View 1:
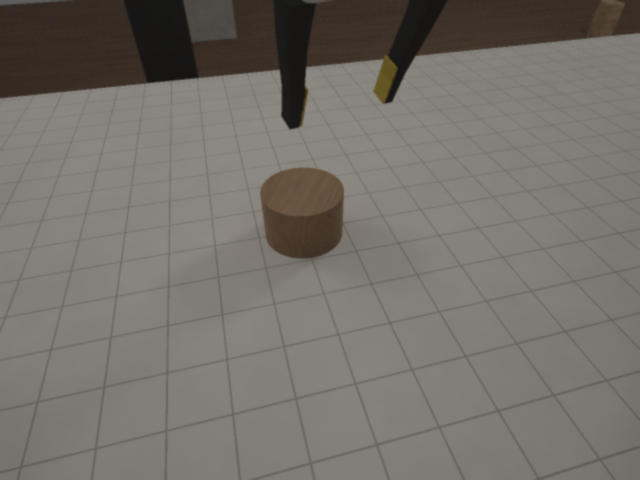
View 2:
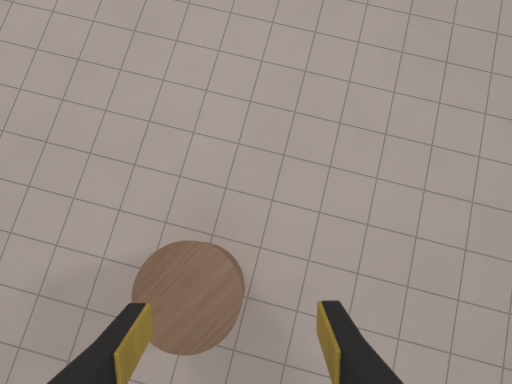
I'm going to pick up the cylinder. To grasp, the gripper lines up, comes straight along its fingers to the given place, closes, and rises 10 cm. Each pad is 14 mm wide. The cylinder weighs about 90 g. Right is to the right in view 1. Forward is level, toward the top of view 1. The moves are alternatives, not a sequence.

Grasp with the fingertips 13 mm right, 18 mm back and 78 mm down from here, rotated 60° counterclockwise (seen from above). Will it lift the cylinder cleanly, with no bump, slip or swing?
No.

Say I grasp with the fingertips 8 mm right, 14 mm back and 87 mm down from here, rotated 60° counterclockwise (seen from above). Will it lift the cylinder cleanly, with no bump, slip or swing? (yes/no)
no
